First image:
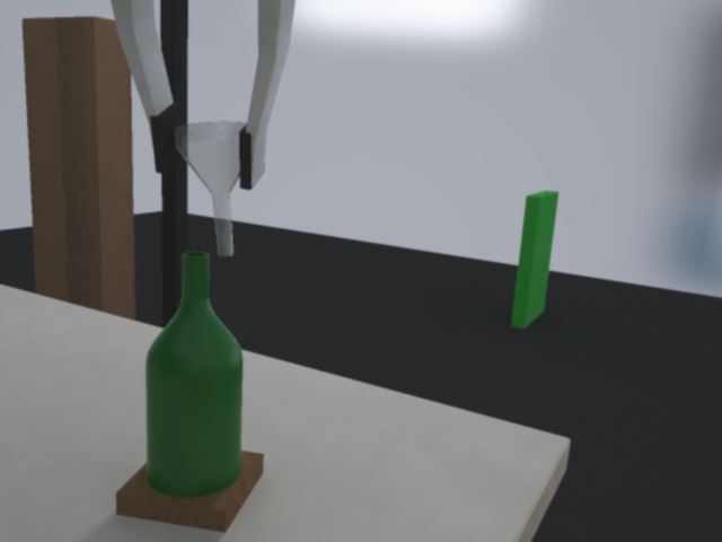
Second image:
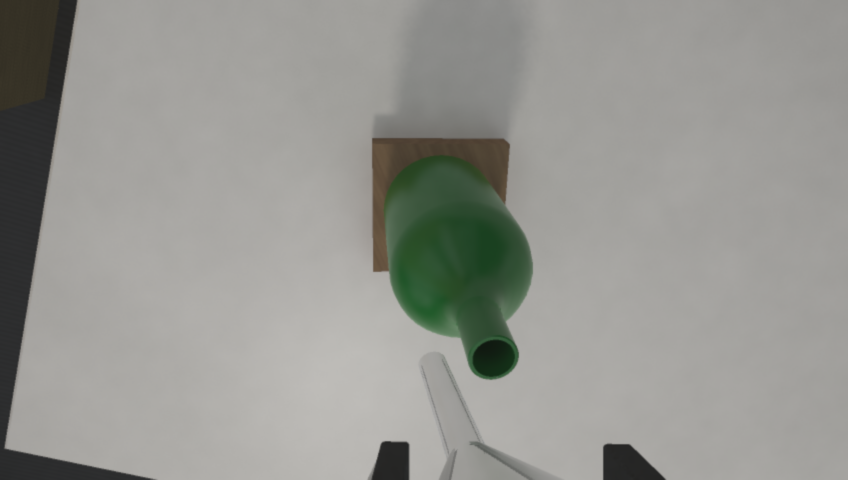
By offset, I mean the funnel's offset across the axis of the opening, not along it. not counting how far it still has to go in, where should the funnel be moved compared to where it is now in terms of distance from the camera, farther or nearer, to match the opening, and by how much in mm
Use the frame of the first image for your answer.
farther, 6.7 mm
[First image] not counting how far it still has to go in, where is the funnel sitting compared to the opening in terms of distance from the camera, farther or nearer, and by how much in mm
nearer, 6.7 mm
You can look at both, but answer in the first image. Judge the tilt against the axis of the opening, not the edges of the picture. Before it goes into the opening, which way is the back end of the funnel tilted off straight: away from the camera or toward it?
The back end is tilted 10° away from the camera.
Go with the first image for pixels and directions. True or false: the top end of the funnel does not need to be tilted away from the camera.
True
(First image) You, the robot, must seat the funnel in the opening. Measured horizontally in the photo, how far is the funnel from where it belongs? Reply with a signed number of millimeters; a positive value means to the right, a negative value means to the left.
+17.0 mm
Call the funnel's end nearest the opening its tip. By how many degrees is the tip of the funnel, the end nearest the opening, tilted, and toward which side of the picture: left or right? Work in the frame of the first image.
5° to the right
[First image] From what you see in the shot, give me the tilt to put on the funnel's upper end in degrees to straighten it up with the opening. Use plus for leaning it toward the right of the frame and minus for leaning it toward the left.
5°
